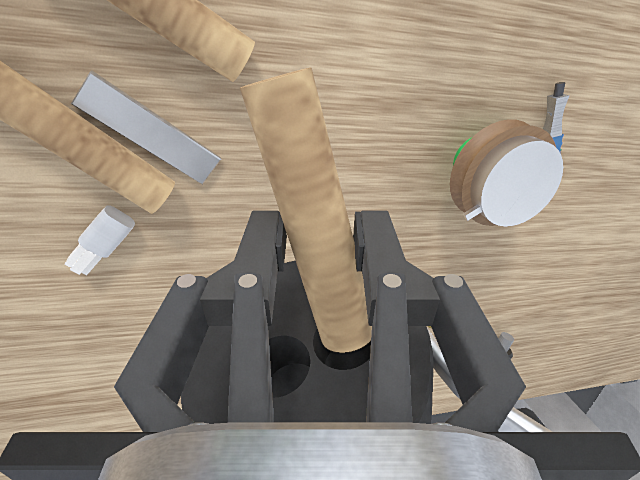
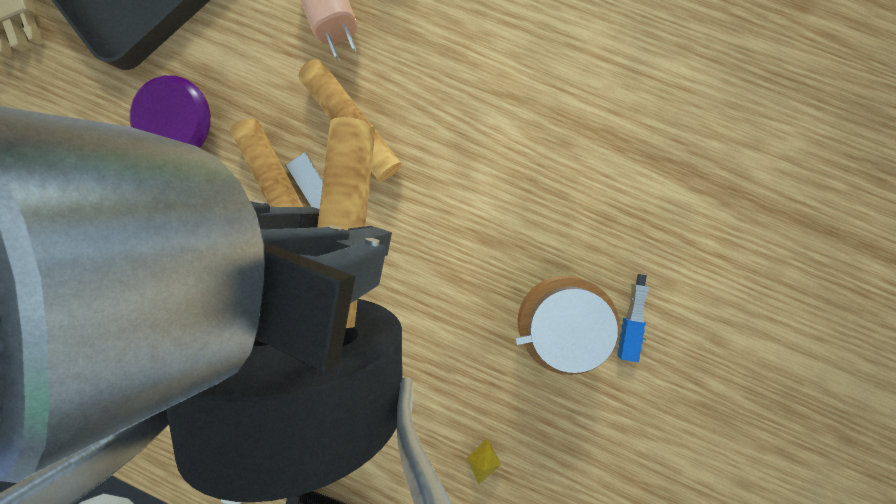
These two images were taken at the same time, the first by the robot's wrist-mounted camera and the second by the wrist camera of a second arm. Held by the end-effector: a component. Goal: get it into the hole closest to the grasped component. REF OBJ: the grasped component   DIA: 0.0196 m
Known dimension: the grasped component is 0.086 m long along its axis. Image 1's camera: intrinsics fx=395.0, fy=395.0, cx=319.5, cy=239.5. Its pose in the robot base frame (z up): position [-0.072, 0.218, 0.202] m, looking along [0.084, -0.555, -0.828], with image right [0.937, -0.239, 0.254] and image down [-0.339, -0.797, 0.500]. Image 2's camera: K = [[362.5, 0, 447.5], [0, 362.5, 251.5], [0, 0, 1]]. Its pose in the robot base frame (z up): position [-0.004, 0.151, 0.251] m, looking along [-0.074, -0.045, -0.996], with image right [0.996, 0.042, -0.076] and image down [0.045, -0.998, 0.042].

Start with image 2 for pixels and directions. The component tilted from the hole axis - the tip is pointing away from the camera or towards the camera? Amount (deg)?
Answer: towards, 18°

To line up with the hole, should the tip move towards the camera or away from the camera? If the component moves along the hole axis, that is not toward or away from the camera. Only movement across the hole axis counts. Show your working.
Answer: Image 2: tip at [330, 325], hole at [329, 336]
Image 1: tip at [348, 332], hole at [344, 339]
Let g be the gap along the axis, d the offset away from image 2's camera, and s the offset to the right in image 2
s ≈ 0.8 mm
In image 2 it looks 4.5 mm out along the axis: 0.9 g + 0.43 d = 4.5
In image 1 it looks 1.9 mm out along the axis: 0.51 g + 0.74 d + 0.43 s = 1.9
Solving: g = 6.0 mm, d = -2.0 mm
Answer: away

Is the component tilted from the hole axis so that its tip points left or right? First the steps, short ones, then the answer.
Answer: Tip at [330, 325]
50 mm back along its center line: [343, 208]
If it were straight, that would be at [324, 205]
The difference has a component of 20.3 px right
At about 2.56 px/mm, that's 20.3 / 2.56 = 7.9 mm
Its tail end leans asin(7.9 / 50) = 9° that way, so its tip points left
Answer: left
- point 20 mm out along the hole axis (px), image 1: [336, 308]
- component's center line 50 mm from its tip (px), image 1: [311, 203]
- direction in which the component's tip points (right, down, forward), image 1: [0.25, 0.87, 0.42]
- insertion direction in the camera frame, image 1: [0.19, 0.69, 0.70]
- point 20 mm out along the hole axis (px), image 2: [326, 291]
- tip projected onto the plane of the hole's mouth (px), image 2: [331, 338]
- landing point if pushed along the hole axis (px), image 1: [350, 341]
